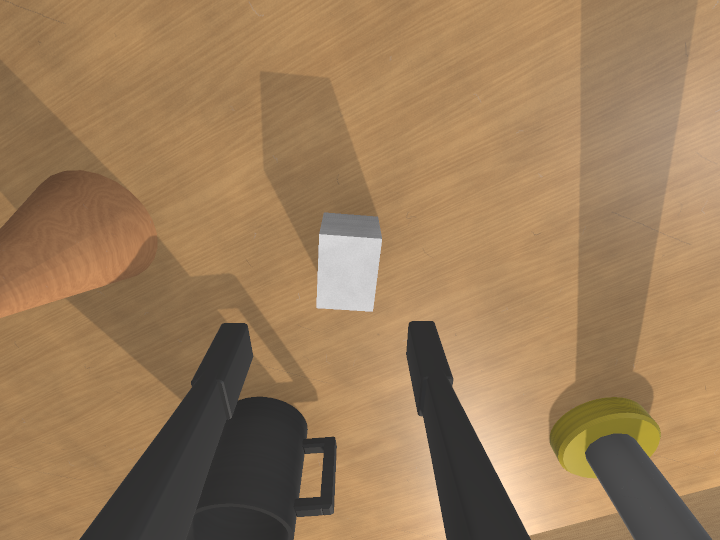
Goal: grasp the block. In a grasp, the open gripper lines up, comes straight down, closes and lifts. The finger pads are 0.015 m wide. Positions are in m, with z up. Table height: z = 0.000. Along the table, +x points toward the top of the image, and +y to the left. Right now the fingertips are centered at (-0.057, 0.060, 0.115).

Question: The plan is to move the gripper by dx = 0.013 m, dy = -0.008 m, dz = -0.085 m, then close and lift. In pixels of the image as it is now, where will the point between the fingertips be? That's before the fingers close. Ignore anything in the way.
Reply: (350, 228)

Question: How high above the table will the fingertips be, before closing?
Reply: 0.031 m

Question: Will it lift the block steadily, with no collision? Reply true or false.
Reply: true

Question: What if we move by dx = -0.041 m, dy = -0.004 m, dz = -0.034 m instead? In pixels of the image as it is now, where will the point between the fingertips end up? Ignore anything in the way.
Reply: (344, 359)

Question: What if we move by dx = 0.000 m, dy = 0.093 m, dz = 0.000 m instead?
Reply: (90, 342)

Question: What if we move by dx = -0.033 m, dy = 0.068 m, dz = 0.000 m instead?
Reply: (174, 402)

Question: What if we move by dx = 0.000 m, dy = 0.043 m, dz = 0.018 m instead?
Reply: (201, 373)
